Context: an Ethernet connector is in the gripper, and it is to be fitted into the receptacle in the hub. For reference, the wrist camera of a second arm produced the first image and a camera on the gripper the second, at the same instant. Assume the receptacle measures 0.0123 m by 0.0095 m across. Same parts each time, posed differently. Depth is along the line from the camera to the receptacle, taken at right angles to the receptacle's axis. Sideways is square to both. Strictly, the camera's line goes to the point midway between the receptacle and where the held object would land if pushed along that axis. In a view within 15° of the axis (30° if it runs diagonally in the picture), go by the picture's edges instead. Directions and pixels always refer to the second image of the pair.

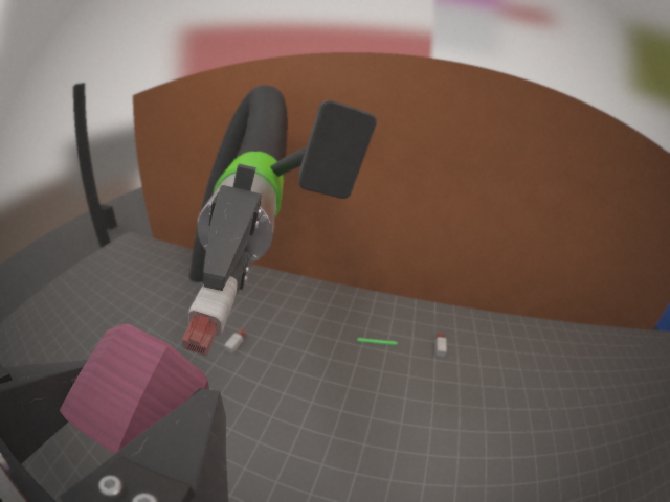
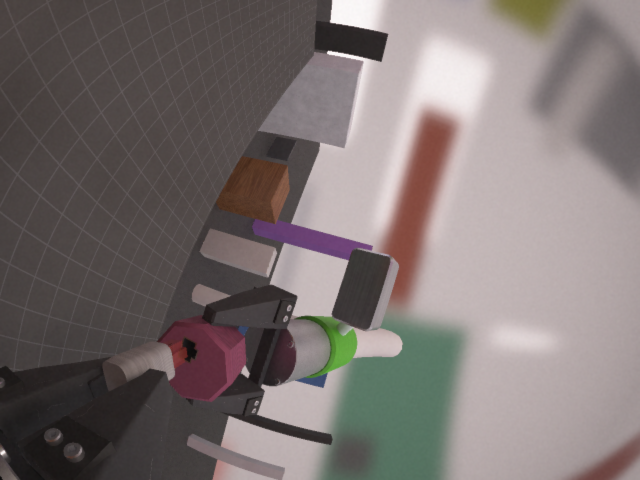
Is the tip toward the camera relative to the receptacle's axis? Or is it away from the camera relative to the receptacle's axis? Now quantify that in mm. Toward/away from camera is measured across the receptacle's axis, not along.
2 mm toward
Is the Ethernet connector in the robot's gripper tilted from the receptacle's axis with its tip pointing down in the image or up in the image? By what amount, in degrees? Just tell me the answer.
1.4° up
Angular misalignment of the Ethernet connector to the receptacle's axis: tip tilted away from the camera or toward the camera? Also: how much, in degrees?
8.8° toward
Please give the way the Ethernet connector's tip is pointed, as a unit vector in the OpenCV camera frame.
[0.01, 0.10, 0.99]

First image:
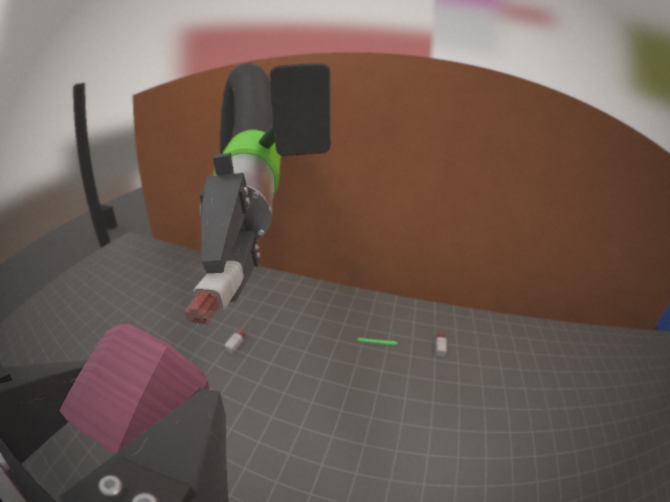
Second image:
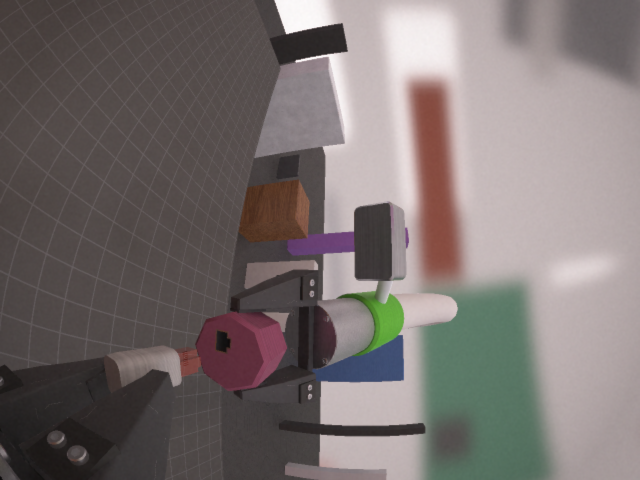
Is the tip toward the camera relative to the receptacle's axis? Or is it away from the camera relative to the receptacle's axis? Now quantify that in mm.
2 mm away
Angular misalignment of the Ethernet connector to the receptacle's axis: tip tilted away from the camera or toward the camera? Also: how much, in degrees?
9.3° toward
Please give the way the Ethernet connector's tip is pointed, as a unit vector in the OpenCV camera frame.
[0.27, 0.19, 0.95]
